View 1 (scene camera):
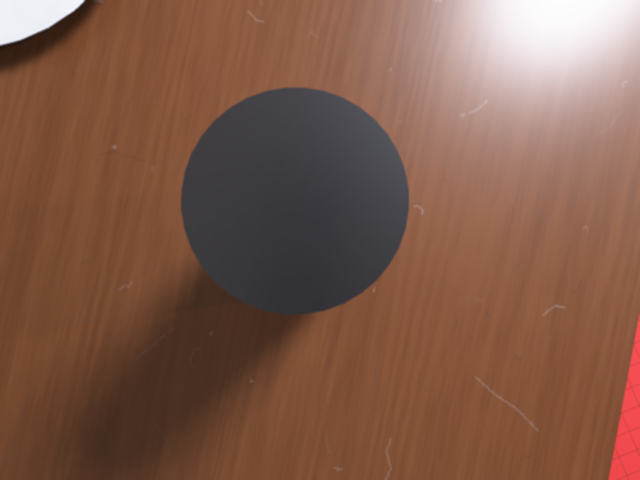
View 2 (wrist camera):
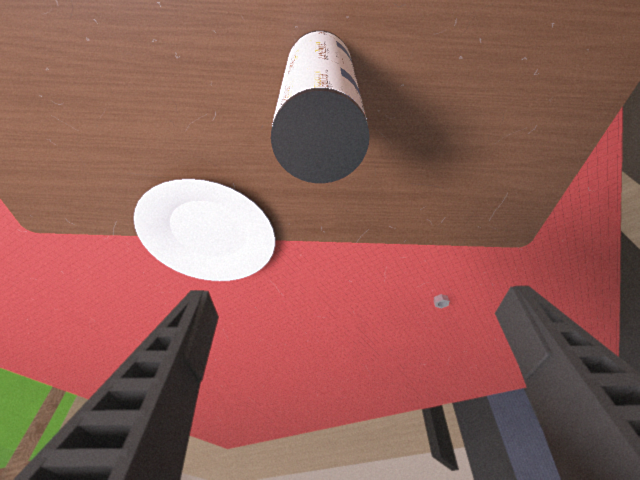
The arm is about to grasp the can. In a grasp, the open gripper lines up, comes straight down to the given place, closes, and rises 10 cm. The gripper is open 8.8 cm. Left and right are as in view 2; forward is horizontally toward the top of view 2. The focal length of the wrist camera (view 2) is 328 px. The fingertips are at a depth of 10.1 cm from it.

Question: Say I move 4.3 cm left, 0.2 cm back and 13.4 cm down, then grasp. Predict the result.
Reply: A finger hits the can on the way in.

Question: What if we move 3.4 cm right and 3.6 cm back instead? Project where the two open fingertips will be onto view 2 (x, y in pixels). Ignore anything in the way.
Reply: (322, 359) and (553, 356)

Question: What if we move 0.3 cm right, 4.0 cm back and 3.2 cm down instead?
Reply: (256, 298) and (447, 295)

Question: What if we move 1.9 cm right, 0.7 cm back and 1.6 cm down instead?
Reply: (281, 278) and (529, 274)

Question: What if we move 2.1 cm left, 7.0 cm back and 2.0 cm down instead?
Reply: (213, 353) and (390, 351)

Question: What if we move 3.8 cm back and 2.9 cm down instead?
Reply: (248, 300) and (442, 298)

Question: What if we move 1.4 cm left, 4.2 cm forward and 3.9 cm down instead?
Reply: (169, 116) and (457, 110)

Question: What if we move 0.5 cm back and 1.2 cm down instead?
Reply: (225, 283) and (482, 280)

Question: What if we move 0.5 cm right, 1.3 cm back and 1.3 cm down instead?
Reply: (243, 296) and (486, 292)
